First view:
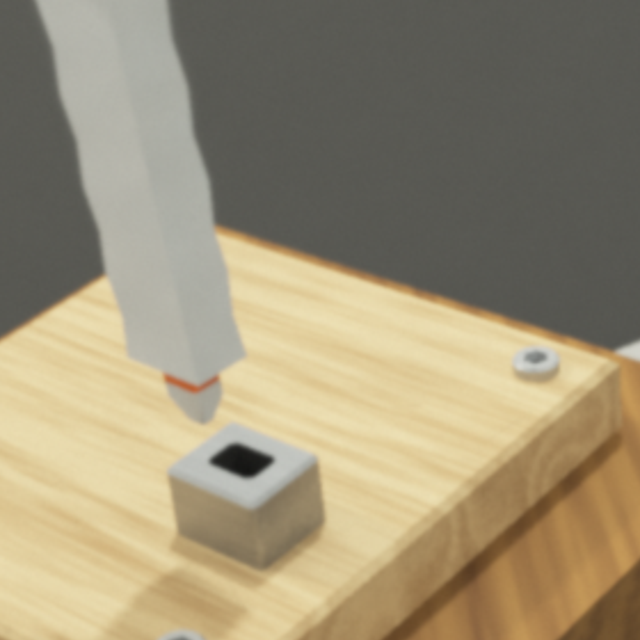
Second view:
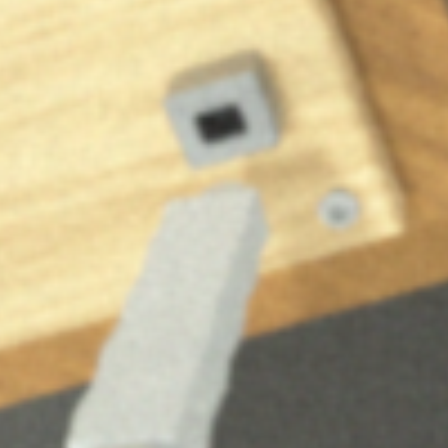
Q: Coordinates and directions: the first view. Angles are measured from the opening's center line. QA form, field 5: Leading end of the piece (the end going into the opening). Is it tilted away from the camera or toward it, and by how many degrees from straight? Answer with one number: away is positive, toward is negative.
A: -4°
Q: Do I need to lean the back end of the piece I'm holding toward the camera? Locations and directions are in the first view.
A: Yes.
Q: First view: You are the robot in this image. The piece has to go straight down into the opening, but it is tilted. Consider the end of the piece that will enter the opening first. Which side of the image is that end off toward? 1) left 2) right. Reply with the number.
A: 2
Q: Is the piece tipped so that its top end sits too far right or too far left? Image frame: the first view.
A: left
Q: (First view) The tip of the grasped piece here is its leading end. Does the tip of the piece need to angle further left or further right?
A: Further left
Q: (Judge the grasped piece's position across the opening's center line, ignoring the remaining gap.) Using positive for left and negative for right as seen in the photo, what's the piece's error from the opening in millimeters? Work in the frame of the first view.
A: +2.7 mm
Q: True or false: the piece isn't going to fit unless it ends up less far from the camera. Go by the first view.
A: False
